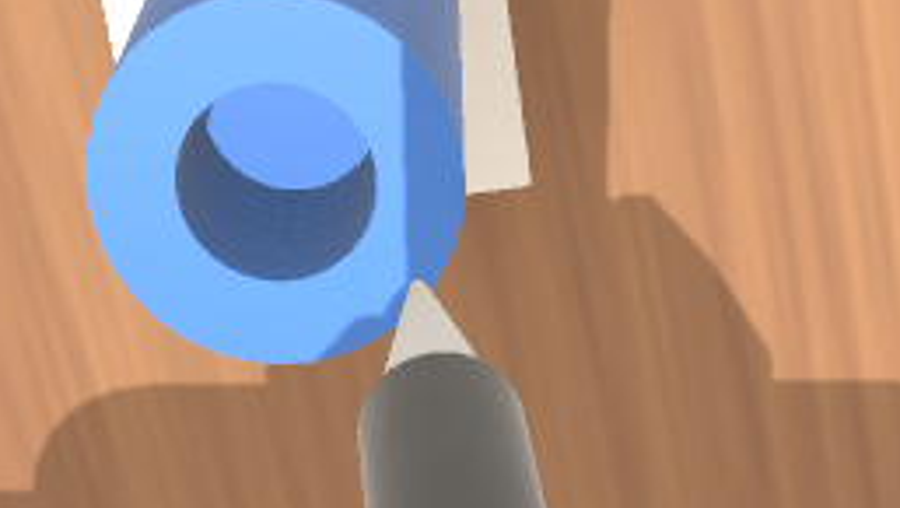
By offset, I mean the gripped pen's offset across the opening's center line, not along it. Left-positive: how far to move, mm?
10.6 mm
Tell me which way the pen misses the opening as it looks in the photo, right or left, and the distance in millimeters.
Right, 10.6 millimeters
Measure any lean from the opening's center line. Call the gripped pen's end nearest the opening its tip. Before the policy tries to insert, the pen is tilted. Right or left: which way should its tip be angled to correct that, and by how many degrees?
Right, 4.2 degrees
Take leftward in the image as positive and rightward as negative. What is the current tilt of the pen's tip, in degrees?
4.2°
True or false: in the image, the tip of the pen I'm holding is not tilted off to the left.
False
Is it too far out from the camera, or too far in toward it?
Too far out from the camera, 4.5 mm.
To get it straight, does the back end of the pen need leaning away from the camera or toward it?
Toward the camera
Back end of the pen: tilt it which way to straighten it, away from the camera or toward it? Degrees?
Toward the camera, 2.3°
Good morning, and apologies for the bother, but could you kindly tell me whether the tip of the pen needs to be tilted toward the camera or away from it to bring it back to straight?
Away
